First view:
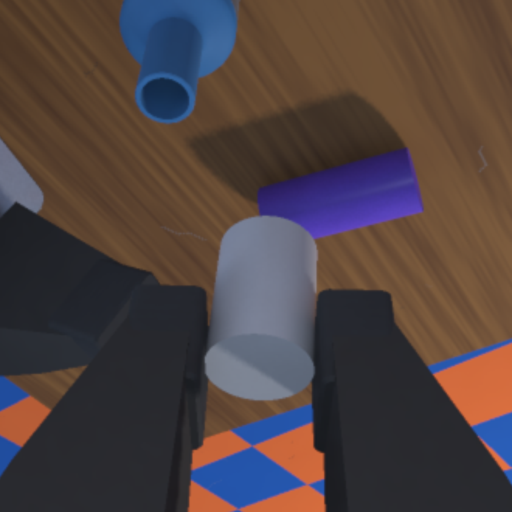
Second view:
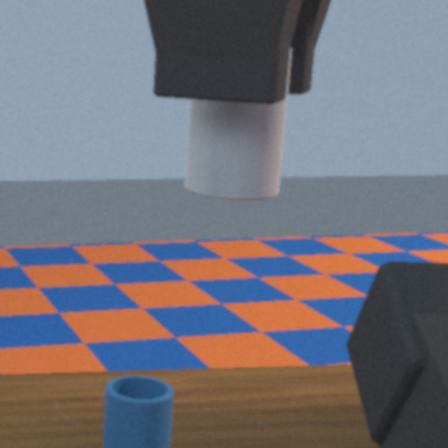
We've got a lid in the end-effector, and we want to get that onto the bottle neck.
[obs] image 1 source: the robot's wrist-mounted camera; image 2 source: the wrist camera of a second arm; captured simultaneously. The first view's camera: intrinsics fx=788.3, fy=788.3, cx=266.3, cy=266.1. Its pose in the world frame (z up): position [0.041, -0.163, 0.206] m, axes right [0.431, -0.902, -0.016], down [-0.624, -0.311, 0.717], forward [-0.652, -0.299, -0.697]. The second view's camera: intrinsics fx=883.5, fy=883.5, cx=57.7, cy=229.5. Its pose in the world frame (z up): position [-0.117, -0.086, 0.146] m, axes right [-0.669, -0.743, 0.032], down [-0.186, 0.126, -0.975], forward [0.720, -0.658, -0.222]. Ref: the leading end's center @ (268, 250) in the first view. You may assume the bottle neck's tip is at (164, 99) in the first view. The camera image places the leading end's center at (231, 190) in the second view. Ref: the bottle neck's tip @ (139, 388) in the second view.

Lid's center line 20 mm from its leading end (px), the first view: (259, 356)
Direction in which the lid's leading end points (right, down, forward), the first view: [0.06, -0.72, 0.69]
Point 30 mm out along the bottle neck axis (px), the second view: (150, 188)
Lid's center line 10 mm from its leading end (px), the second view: (235, 126)
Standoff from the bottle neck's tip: 27.8 mm
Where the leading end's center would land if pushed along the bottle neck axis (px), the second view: (218, 357)
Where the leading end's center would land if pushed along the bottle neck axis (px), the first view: (271, 138)
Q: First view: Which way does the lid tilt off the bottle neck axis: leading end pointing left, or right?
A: Right
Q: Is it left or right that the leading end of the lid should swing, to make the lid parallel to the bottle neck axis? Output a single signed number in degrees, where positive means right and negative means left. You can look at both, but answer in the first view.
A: -2
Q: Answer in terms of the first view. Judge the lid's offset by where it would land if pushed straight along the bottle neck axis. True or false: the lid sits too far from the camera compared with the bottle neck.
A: True
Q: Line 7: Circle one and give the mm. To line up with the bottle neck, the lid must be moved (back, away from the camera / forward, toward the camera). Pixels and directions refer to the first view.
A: Forward, toward the camera, 5.6 mm
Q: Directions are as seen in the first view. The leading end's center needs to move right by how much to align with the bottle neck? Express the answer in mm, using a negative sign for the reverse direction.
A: -18.7
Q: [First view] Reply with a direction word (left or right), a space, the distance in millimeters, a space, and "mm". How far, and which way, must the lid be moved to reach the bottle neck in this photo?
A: left 18.7 mm
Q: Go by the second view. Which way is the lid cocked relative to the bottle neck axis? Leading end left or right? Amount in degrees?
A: 0°
